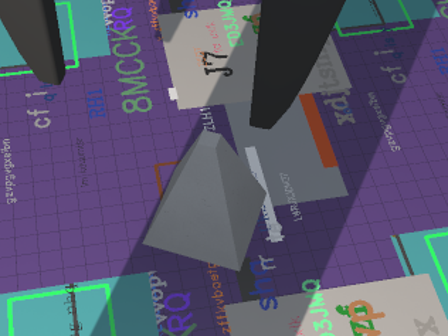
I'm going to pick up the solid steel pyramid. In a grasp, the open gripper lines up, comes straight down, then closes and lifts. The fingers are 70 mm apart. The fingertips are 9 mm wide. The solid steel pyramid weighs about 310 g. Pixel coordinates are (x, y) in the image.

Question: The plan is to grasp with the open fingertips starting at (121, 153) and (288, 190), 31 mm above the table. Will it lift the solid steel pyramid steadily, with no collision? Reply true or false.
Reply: true
